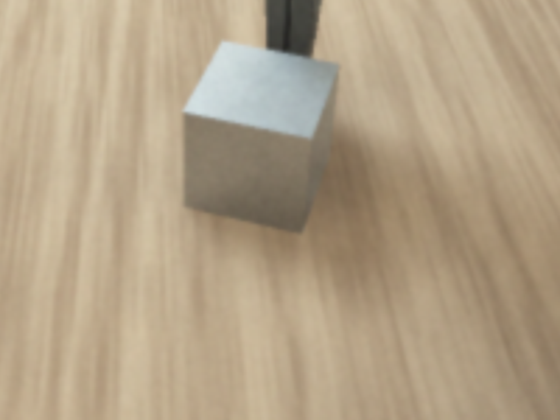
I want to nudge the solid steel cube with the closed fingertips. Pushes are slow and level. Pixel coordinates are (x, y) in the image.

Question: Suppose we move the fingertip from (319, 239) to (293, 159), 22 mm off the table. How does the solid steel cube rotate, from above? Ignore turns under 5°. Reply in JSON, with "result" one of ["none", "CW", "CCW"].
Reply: {"result": "CCW"}

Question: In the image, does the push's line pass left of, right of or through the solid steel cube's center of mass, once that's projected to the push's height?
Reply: Right of it

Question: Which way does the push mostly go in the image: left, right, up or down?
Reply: up
